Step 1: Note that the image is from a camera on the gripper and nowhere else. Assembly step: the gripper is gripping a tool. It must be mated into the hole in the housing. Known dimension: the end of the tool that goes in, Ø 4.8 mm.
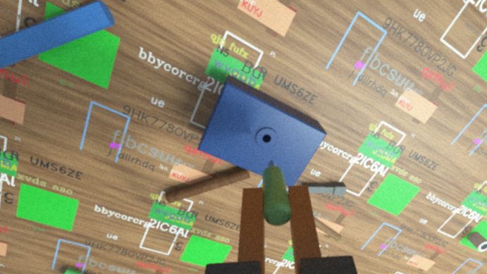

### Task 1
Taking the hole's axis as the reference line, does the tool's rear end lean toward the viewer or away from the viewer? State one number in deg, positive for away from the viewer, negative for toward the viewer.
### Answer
-4
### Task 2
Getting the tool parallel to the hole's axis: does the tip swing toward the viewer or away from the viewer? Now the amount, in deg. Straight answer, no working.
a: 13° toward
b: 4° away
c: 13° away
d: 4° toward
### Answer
d
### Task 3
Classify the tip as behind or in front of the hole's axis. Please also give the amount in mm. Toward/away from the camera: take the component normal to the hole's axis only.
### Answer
2.8 mm behind
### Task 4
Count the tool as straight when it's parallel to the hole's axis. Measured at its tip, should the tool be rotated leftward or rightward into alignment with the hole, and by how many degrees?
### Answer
Leftward, 2°
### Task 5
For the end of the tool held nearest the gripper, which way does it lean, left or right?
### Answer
left
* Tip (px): [271, 160]
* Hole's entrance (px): [266, 138]
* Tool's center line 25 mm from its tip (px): [272, 176]
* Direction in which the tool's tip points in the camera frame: [-0.08, -0.45, 0.89]
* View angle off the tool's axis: 23°
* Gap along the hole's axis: 34.0 mm
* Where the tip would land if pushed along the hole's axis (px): [267, 141]
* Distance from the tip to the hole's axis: 2.8 mm
